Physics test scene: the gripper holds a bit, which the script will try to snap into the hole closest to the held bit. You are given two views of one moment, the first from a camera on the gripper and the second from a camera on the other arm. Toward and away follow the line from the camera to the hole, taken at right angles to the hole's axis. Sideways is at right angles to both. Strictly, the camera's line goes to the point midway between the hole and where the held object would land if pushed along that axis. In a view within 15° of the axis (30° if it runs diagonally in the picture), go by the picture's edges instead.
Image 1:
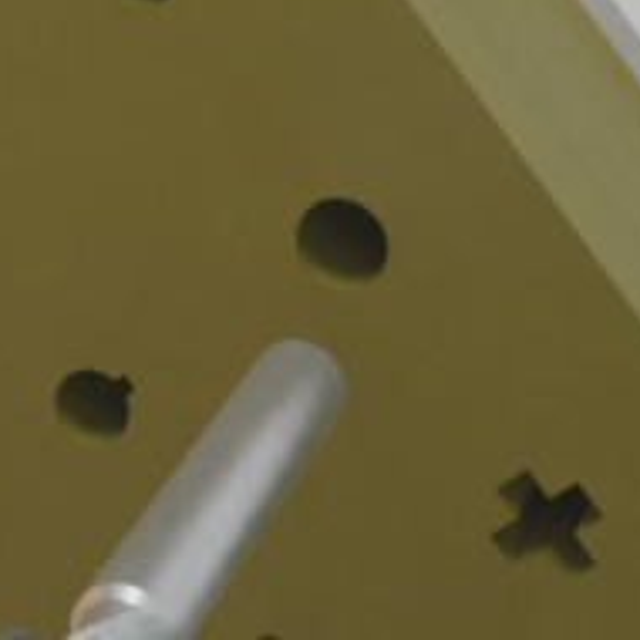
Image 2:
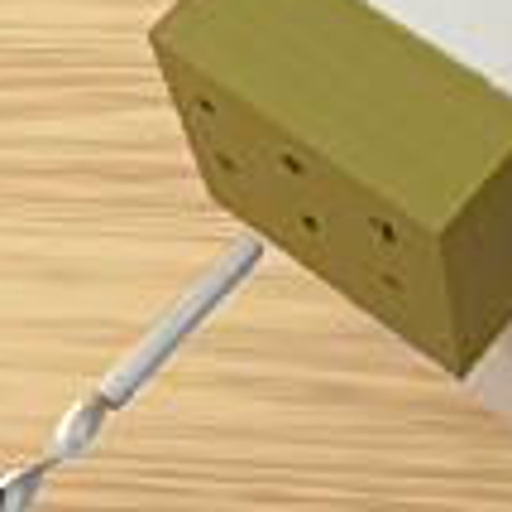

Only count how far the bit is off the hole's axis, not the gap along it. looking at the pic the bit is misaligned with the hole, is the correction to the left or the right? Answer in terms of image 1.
to the left
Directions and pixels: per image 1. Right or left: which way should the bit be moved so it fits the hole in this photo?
left
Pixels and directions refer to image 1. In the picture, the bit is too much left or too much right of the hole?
Too much right
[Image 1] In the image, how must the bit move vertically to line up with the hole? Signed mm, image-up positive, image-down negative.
+2 mm
